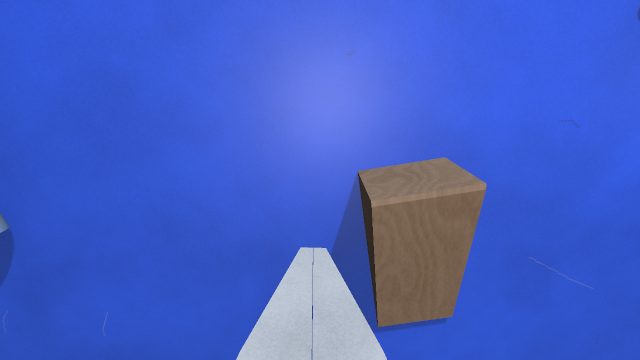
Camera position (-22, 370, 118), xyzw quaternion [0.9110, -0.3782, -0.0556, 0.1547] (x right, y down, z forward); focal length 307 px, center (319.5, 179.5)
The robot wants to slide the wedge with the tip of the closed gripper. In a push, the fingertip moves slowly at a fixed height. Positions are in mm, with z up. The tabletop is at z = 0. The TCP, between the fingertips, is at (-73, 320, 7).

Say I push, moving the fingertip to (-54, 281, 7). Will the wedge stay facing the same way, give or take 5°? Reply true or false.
false

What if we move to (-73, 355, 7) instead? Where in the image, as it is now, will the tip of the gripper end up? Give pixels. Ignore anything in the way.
(250, 202)
